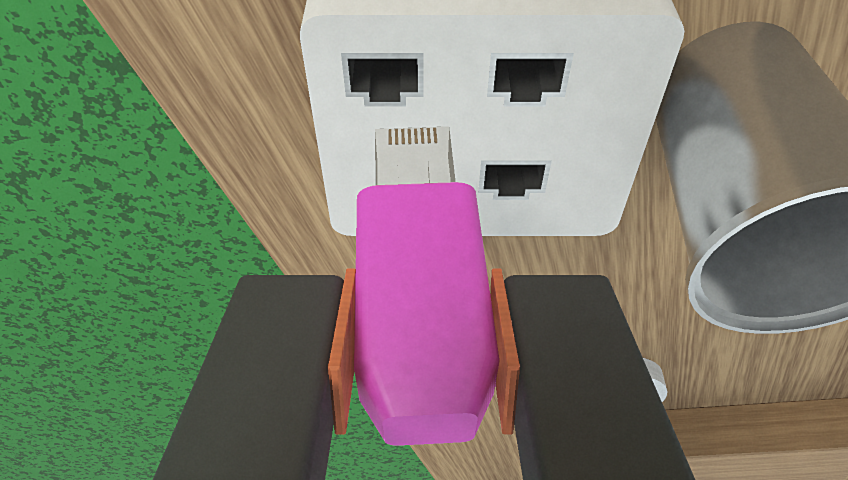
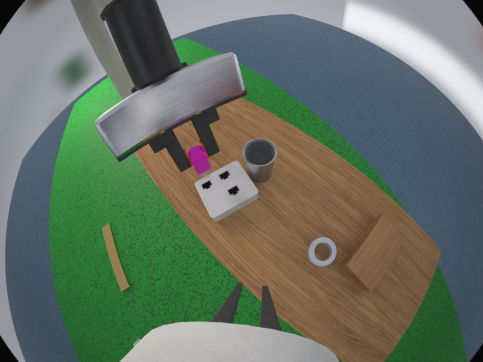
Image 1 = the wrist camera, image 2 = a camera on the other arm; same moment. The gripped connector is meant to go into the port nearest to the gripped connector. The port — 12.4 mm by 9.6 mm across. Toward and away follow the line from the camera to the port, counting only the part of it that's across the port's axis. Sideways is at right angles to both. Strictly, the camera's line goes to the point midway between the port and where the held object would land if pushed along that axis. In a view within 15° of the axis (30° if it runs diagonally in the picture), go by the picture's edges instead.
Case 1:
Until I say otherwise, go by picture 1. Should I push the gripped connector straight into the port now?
No. Swing the gripped connector's rear end 3° left, pivoting on its tip. Shift the gripped connector 5 mm left and 2 mm away from the camera. Then guide it straight in.

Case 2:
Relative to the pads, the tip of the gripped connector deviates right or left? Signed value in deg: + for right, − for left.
-3
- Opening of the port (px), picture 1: (383, 75)
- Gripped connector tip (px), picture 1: (412, 142)
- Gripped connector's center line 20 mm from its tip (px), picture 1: (418, 239)
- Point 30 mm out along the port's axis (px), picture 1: (375, 196)
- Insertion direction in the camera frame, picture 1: [0.00, -0.77, 0.64]
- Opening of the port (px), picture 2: (206, 184)
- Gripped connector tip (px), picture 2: (205, 174)
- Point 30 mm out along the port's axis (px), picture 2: (199, 173)
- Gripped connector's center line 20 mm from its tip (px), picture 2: (201, 165)
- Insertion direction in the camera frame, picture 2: [0.09, 0.45, 0.89]
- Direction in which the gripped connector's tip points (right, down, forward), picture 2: [0.04, 0.46, 0.89]
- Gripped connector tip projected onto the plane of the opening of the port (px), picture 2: (209, 182)
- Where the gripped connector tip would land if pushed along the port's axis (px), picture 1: (413, 69)
